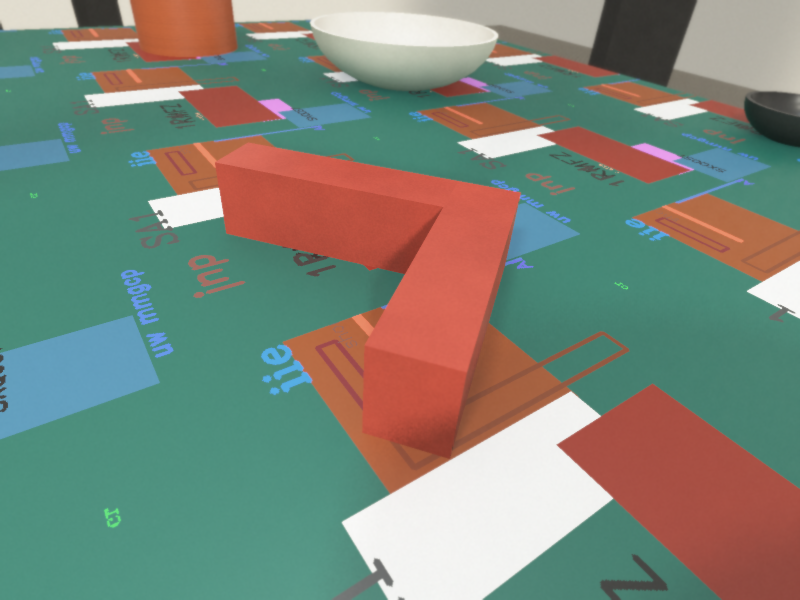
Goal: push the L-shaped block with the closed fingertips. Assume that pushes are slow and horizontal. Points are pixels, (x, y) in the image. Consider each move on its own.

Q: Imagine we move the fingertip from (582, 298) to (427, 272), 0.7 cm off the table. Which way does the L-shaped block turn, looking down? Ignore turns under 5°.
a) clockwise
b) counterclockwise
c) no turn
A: c

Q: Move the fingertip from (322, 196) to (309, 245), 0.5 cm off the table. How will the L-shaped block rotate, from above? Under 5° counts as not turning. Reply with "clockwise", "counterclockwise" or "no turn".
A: counterclockwise

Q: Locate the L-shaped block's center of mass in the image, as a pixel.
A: (392, 248)

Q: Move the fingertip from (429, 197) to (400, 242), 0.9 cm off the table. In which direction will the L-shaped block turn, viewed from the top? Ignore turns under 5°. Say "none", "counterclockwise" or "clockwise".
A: none

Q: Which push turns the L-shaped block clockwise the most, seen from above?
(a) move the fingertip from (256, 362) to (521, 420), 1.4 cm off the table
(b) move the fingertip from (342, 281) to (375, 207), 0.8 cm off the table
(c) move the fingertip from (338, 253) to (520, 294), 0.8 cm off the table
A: (b)

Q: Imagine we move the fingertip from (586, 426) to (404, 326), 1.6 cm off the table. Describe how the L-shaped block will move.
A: It slides, and turns clockwise by about 20° (seen from above).

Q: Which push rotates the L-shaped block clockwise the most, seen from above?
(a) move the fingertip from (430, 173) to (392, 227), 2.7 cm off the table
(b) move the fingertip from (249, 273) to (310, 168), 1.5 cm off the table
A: (b)

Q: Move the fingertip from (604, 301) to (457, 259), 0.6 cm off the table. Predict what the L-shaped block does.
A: It slides, and turns counterclockwise by about 15° (seen from above).

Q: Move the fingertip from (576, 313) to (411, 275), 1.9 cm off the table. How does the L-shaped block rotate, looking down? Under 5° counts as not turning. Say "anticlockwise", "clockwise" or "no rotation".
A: clockwise

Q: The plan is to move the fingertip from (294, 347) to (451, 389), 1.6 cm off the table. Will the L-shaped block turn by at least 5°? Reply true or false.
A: true

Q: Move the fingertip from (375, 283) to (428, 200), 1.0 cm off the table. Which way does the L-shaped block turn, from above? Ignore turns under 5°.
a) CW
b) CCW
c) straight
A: c

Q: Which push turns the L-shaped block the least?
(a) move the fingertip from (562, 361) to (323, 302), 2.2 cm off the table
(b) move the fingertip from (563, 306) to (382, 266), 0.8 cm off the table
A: (b)

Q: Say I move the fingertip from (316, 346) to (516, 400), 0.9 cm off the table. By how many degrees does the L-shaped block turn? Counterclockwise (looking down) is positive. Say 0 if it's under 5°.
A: 31

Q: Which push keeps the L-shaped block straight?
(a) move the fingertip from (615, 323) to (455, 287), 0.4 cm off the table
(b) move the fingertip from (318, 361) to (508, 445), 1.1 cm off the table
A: (a)
